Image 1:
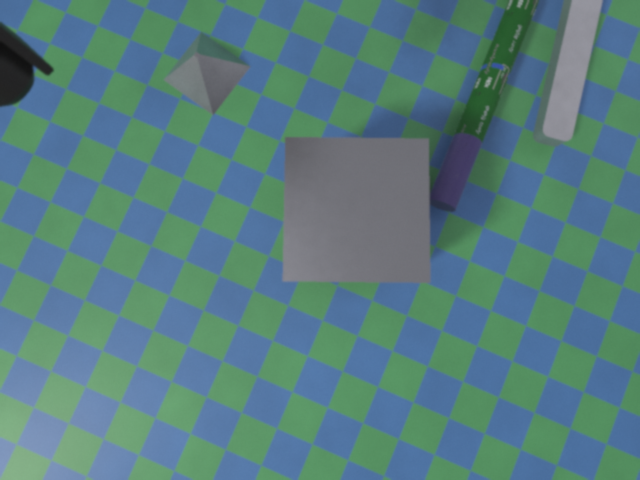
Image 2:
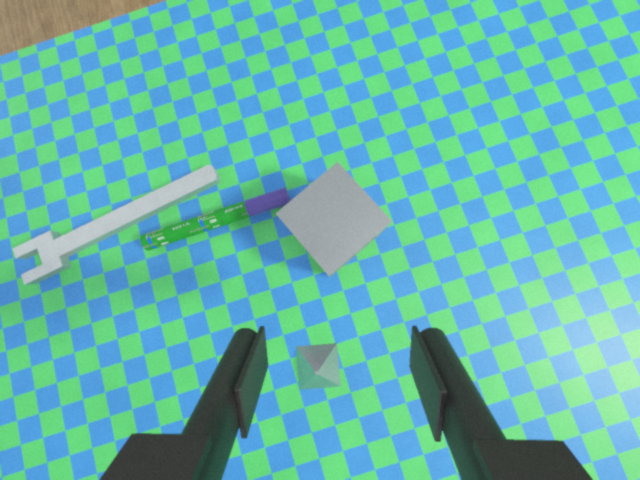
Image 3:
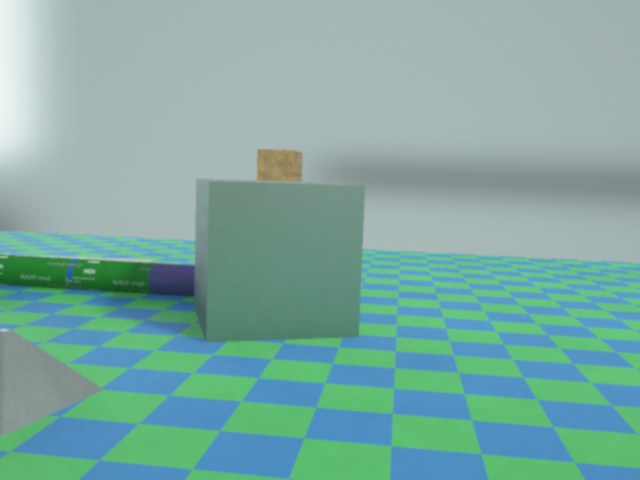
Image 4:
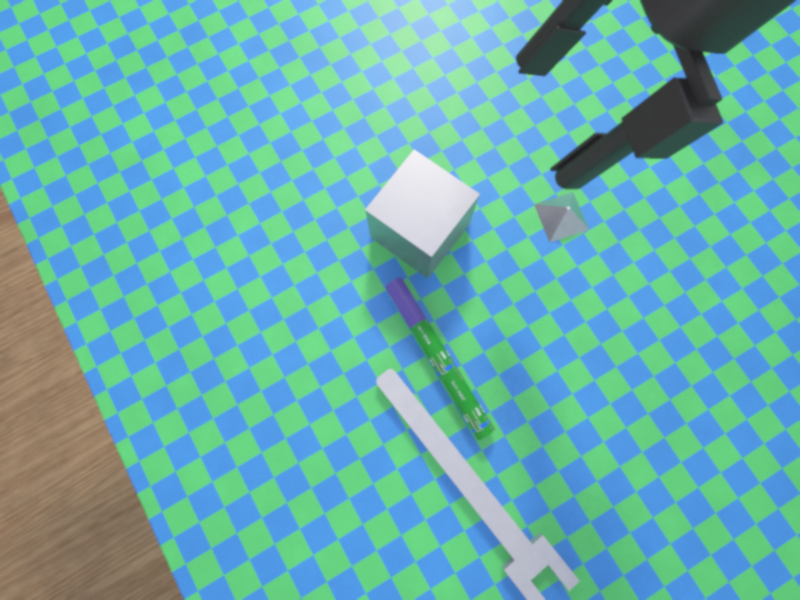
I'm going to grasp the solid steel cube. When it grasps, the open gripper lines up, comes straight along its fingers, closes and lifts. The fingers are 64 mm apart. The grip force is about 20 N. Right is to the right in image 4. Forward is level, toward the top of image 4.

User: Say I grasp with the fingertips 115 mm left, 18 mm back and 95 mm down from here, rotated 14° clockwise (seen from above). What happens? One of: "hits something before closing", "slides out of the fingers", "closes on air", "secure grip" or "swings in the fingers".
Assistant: slides out of the fingers
